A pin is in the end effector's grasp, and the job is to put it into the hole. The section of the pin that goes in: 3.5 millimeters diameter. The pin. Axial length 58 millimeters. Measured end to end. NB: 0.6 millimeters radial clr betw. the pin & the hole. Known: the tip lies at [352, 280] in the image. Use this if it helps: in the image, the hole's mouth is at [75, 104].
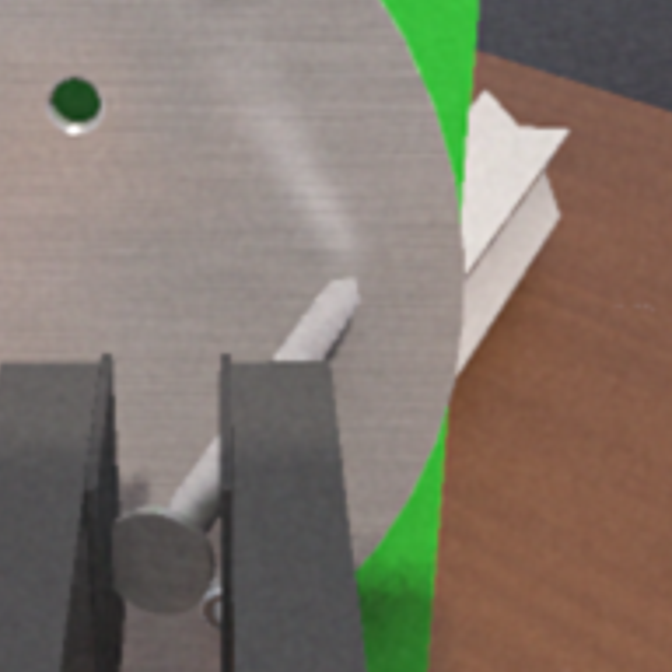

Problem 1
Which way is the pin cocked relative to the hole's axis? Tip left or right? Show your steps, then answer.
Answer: Tip at [352, 280]
50 mm back along its center line: [193, 510]
If it were straight, that would be at [376, 580]
The difference has a component of 188.3 px left
At about 14.27 px/mm, that's 188.3 / 14.27 = 13.2 mm
Its tail end leans asin(13.2 / 50) = 15° that way, so its tip points right
Final answer: right
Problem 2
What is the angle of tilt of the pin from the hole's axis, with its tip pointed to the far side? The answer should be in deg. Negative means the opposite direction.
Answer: 4
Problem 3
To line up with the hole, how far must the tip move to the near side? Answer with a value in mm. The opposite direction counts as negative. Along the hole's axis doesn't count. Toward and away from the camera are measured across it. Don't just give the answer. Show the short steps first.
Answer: Tip at [352, 280], hole at [75, 104]
Gap along the axis ≈ 1.1 mm
Pushed straight in, it lands at [352, 275]
Its miss has a component of 140.1 px to the far side
Scale that way ≈ 10.11 px/mm
Offset = 140.1 / 10.11 = 13.9 mm
Final answer: 13.9
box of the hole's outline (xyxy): [49, 79, 100, 129]
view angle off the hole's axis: 20°
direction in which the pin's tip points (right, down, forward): [0.27, -0.45, 0.85]
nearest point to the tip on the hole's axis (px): [73, 108]
